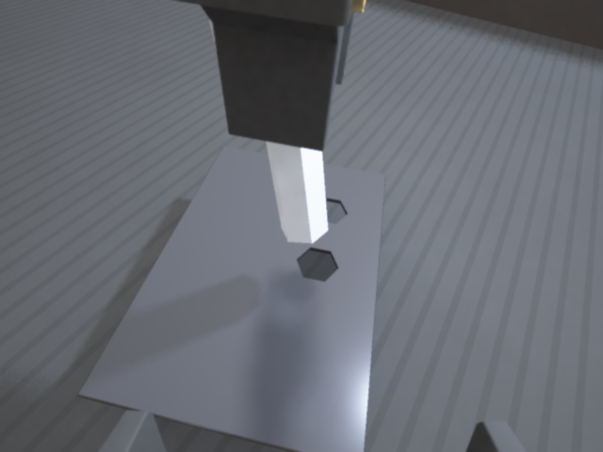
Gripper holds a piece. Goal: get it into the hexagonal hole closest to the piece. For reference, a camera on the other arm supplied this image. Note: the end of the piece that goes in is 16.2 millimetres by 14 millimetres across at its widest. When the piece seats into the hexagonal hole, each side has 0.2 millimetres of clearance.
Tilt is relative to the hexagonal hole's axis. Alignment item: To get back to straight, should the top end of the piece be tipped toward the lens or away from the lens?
The top end should be tipped 11° toward the lens.
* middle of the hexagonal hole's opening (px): x=317, y=263
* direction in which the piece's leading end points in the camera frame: [0.11, 0.78, 0.61]
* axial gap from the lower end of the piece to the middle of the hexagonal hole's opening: 19.5 mm
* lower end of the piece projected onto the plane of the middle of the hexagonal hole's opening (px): x=301, y=261
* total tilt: 15°
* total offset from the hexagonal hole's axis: 6.3 mm
